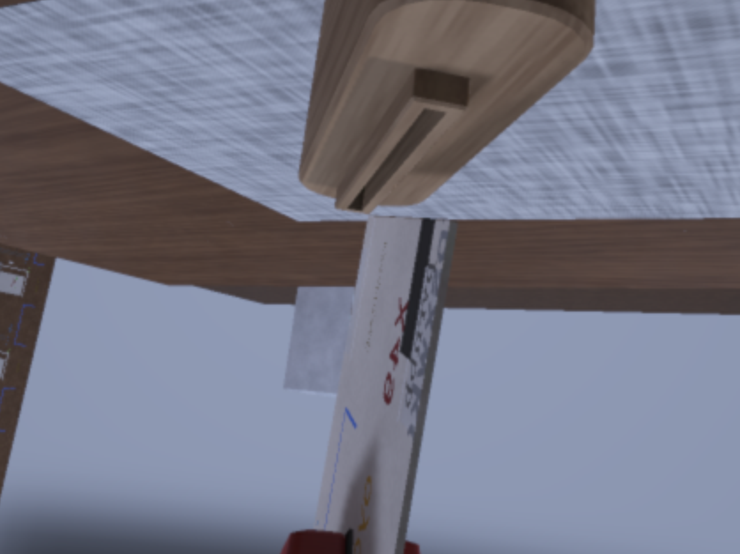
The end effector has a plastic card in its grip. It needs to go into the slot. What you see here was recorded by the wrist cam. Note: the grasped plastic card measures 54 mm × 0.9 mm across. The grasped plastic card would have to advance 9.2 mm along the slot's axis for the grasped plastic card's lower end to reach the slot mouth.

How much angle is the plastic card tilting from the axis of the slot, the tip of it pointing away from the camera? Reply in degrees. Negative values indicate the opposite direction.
-12
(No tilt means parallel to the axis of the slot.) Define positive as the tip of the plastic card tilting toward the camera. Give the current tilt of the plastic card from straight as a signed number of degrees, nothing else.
12
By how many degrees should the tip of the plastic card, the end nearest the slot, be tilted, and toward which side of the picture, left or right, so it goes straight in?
3° to the left
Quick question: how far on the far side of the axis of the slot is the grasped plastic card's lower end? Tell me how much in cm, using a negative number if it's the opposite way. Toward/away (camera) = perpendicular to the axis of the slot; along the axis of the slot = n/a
-1.00
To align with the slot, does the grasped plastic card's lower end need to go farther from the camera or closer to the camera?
Farther
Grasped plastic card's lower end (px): (403, 217)
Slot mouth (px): (386, 170)
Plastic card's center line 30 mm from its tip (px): (364, 440)
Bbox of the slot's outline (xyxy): [346, 108, 447, 211]
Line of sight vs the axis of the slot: 74 degrees
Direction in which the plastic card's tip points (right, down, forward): [0.17, -0.98, 0.08]
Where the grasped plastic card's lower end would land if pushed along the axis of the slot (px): (410, 152)
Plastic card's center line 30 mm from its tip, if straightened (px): (377, 448)
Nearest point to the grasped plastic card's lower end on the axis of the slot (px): (379, 230)
